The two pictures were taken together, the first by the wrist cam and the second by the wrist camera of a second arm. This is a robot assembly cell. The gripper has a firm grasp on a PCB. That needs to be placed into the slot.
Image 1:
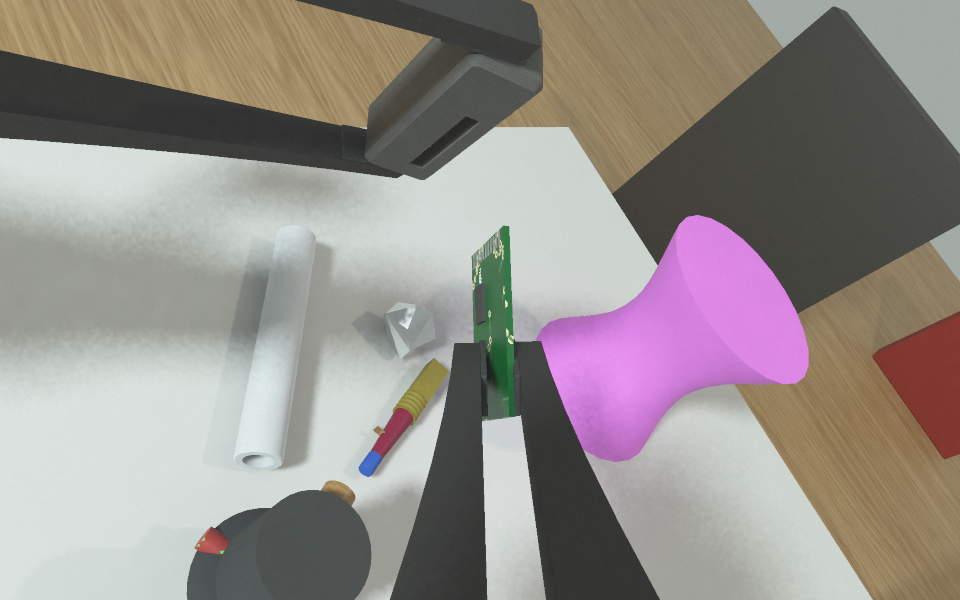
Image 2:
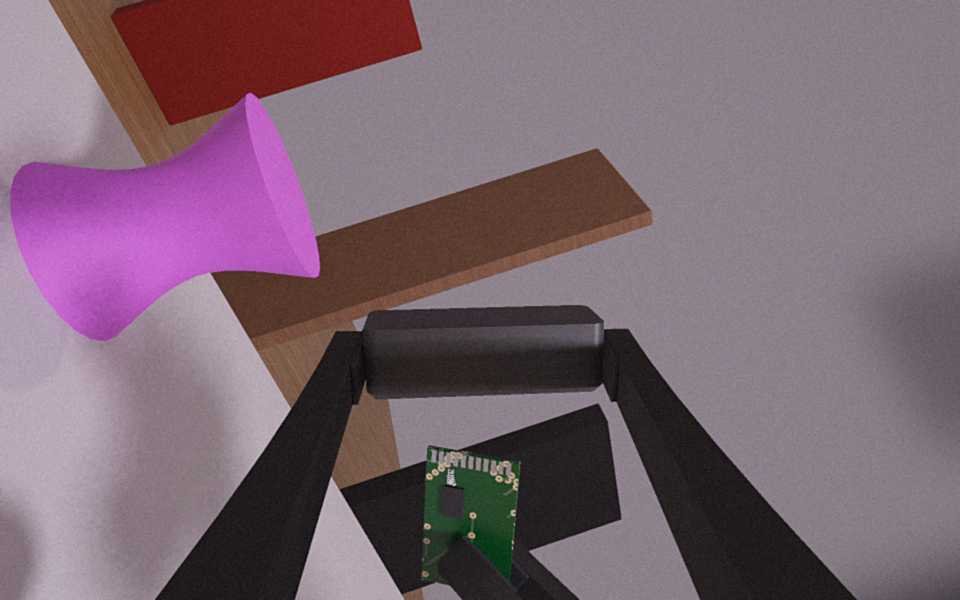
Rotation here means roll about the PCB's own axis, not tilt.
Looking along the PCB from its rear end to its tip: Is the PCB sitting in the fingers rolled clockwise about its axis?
Yes
